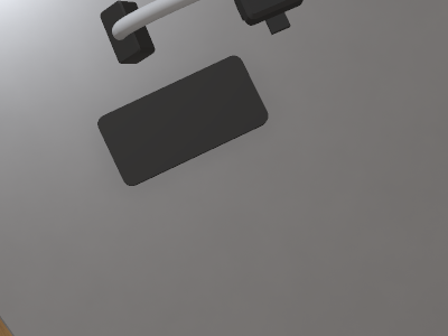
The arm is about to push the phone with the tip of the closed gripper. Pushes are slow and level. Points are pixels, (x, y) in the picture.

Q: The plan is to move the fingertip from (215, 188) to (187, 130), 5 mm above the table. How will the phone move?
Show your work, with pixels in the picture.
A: In the picture, it goes mostly up.
The center of mass is at (182, 120).
The push's line passes through the center of mass.
Pushing up, through the center of mass, slides it with almost no turn.
Answer: It slides along with almost no turn.
